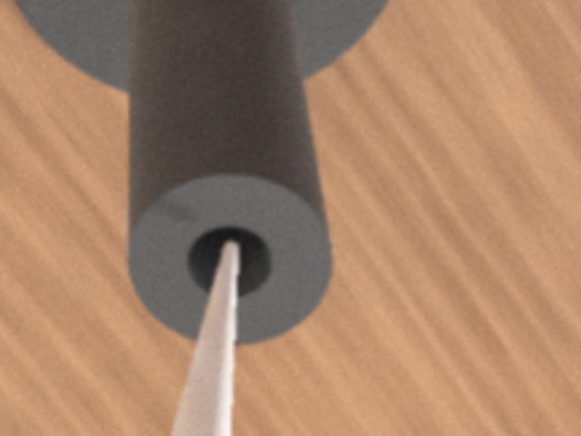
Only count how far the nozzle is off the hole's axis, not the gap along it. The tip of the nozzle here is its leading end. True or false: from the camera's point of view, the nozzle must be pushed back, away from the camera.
True
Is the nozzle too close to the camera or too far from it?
Too close
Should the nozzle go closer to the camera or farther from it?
Farther
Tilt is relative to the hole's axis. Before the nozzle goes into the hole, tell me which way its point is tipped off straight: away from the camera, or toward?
Away
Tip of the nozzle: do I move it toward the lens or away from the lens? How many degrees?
Toward the lens, 2.9°
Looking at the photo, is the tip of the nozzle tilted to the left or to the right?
To the right.
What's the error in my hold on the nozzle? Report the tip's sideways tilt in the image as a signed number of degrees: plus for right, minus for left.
7.1°
